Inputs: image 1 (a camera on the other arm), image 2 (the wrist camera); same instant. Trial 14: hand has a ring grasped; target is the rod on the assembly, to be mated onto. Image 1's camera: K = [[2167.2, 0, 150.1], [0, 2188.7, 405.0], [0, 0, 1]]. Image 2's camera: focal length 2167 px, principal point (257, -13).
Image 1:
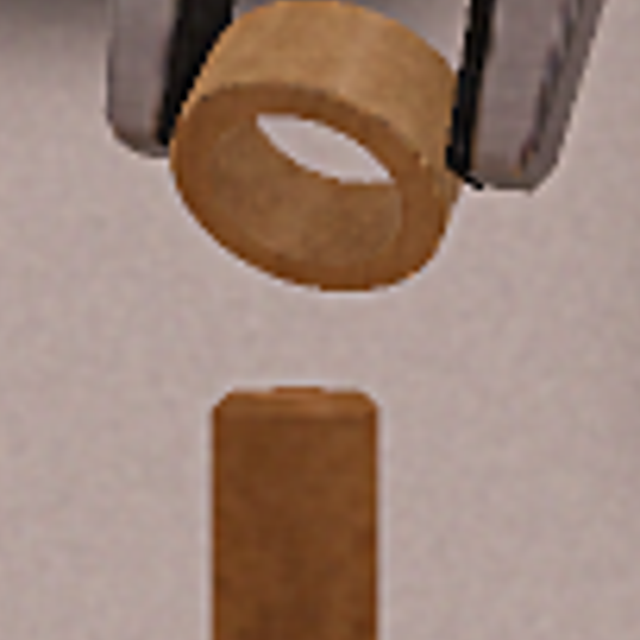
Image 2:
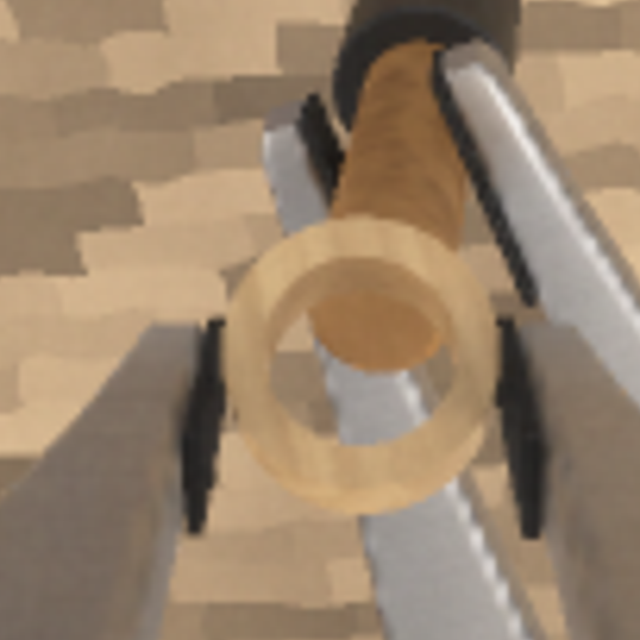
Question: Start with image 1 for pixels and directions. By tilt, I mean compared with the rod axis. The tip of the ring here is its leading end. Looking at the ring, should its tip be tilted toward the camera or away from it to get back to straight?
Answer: away
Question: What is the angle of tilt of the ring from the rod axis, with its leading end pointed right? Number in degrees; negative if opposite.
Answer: -18
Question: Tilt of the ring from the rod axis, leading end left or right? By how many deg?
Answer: 18° left
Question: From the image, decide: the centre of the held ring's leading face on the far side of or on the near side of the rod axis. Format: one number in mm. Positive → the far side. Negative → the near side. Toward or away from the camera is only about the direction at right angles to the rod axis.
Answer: 1.7
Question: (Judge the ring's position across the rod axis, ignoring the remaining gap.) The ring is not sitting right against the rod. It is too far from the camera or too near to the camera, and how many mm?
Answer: Too far from the camera, by 1.7 mm.
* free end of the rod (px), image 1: (295, 392)
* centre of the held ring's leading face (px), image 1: (304, 193)
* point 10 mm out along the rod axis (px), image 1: (294, 258)
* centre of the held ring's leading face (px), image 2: (362, 381)
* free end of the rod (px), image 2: (378, 316)
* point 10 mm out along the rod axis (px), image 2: (367, 372)
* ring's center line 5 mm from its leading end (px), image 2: (361, 364)
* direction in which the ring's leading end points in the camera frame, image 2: [0.06, 0.44, 0.90]
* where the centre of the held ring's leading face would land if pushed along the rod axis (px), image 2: (378, 298)
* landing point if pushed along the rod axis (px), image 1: (304, 391)
